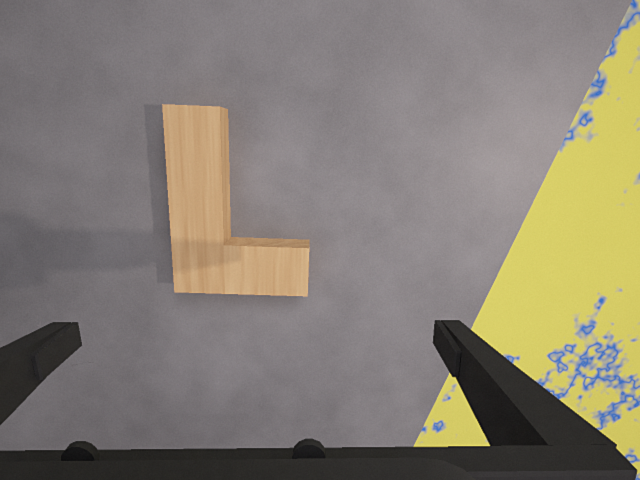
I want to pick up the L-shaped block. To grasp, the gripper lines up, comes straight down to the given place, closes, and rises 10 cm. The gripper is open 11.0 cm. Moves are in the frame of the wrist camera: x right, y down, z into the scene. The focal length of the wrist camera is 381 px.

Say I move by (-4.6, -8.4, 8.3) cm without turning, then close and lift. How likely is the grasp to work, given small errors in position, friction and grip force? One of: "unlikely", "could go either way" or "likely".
could go either way

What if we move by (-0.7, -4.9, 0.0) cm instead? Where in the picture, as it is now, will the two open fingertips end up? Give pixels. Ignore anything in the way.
(57, 176) and (409, 175)

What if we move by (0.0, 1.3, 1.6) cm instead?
(108, 359) and (418, 357)

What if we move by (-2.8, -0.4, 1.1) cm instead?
(20, 314) and (343, 312)

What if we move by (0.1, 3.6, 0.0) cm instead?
(84, 449) and (436, 445)

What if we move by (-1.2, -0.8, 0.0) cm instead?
(43, 306) and (396, 304)

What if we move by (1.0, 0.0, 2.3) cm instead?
(145, 318) and (440, 316)

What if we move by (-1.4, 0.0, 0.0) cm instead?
(37, 333) and (390, 331)
